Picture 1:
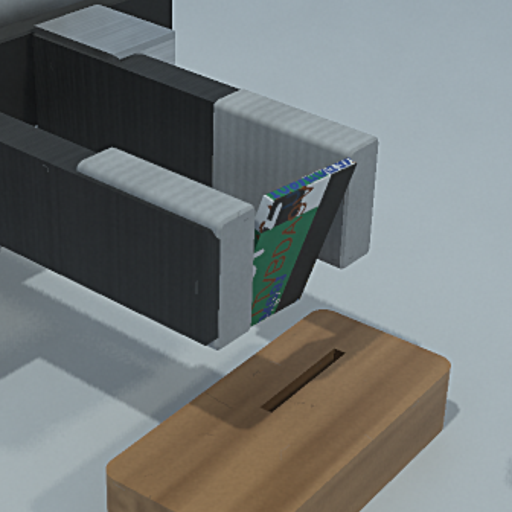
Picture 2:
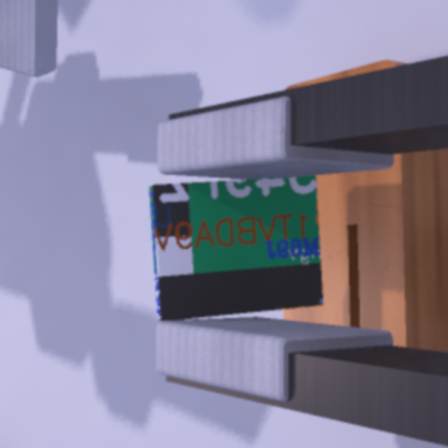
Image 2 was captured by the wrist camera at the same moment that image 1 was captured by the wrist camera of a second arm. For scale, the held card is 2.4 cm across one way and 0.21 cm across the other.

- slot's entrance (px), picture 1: (304, 379)
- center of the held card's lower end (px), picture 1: (255, 319)
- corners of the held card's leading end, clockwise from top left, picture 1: (208, 339), (291, 293), (299, 300), (217, 346)
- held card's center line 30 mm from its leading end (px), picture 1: (308, 187)
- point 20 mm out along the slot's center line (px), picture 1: (309, 289)
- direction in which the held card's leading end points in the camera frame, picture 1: [-0.33, 0.76, 0.56]
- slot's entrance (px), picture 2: (354, 285)
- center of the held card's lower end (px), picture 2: (317, 240)
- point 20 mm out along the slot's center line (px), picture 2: (279, 287)
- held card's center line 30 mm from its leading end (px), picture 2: (165, 252)
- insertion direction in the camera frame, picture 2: [0.85, 0.01, 0.53]
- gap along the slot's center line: 15.6 mm
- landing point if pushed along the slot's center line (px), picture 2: (375, 241)
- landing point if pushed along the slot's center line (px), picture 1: (253, 389)
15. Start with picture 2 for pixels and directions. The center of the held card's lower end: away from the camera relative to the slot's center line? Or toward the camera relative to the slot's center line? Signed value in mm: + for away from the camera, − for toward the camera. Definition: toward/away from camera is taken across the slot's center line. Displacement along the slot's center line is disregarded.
-5.4
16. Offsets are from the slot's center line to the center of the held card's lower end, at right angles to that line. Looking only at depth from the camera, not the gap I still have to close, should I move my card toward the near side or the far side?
Toward the far side.
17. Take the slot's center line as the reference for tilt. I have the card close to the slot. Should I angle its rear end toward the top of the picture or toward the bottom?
Top
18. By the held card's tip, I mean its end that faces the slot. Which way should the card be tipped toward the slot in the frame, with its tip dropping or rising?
dropping
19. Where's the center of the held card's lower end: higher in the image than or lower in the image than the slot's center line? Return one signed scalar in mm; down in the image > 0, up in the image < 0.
-8.7
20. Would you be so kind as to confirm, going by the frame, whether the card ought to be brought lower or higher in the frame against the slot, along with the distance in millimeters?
Lower, 8.7 mm
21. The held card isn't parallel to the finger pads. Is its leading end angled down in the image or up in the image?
up
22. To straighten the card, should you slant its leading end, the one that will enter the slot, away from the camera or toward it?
away
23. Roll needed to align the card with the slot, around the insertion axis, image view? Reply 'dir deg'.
ccw 2
